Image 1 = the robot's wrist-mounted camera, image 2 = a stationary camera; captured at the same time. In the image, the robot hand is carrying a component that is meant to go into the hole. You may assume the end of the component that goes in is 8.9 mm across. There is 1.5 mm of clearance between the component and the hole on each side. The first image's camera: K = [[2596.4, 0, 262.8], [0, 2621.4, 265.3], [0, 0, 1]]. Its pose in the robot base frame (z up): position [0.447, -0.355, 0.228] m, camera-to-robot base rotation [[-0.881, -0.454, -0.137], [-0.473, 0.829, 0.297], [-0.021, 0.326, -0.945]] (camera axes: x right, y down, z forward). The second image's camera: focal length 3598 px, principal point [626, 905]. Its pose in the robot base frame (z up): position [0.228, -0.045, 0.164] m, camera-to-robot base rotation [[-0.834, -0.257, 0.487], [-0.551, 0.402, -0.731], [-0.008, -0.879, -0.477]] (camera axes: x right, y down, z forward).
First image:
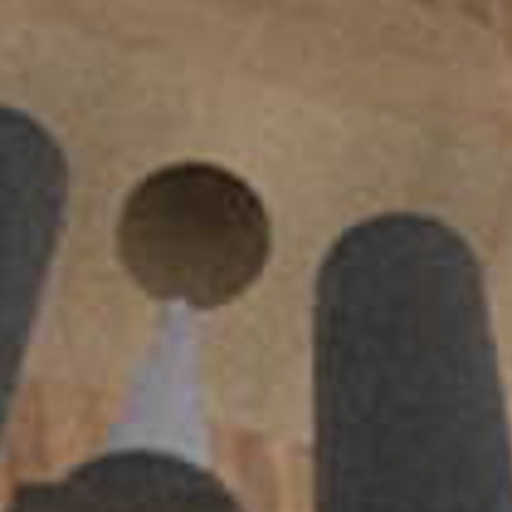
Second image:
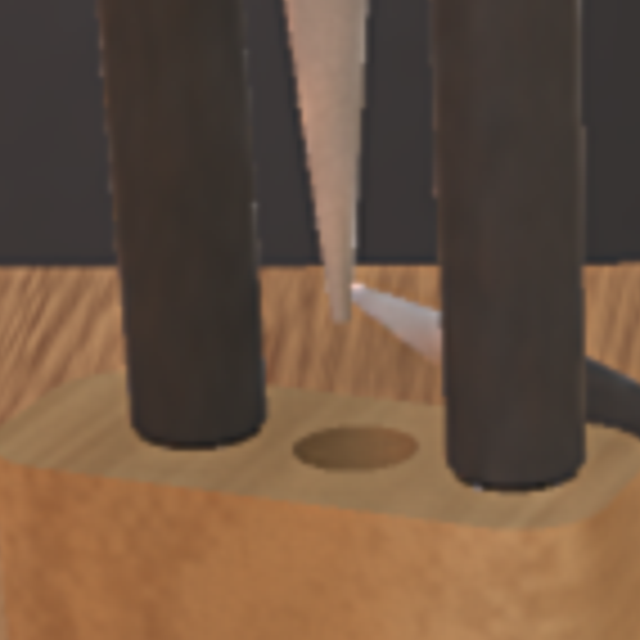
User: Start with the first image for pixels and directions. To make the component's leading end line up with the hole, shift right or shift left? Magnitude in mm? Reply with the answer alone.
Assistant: right, 0.4 mm
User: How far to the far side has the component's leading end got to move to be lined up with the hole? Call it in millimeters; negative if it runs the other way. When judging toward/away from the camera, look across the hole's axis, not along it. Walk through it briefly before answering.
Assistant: The first image: tip at [178, 310], hole at [193, 236]
The second image: tip at [341, 319], hole at [355, 448]
Let g be the gap along the axis, d the offset away from the first image's camera, and s the offset to the right in the first image
s ≈ -0.4 mm
In the first image it looks 5.3 mm out along the axis: 0.32 g + 0.95 d = 5.3
In the second image it looks 11.8 mm out along the axis: 0.93 g - 0.34 d - 0.11 s = 11.8
Solving: g = 13.1 mm, d = 1.2 mm
Answer: -1.2
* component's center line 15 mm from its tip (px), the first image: [166, 390]
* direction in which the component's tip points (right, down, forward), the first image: [0.02, -0.33, 0.94]
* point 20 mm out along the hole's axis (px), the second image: [346, 242]
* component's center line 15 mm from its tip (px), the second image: [333, 160]
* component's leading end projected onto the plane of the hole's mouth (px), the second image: [348, 452]
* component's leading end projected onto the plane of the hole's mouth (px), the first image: [186, 251]
